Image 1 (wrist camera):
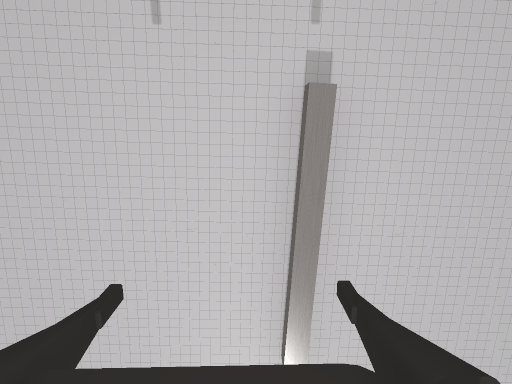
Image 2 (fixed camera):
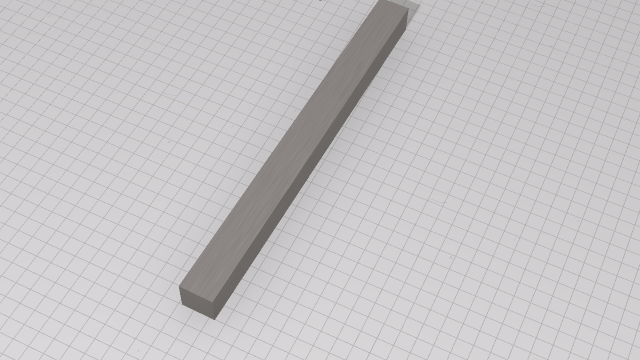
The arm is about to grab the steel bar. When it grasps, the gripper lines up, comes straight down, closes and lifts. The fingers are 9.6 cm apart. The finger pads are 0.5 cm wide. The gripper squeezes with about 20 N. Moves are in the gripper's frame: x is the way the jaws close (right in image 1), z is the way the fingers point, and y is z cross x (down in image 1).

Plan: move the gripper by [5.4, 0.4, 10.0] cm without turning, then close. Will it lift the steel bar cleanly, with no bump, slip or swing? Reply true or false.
true
